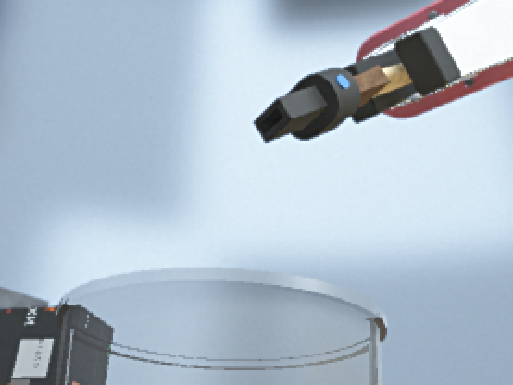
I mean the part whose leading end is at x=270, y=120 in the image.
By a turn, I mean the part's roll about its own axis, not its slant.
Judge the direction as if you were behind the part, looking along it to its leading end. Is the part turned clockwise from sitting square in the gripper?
Yes

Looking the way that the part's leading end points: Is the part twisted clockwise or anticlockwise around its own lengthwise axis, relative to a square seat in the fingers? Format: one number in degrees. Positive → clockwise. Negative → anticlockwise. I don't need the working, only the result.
+12

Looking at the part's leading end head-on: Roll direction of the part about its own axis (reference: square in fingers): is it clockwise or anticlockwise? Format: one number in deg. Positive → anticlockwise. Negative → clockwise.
+12

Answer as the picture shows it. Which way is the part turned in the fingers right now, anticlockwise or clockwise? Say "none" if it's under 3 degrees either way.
Anticlockwise
